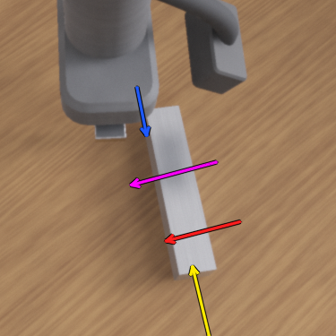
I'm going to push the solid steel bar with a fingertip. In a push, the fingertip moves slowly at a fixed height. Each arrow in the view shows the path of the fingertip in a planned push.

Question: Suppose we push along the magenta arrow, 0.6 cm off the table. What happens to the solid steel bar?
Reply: It slides, and turns counterclockwise by about 40° (seen from above).
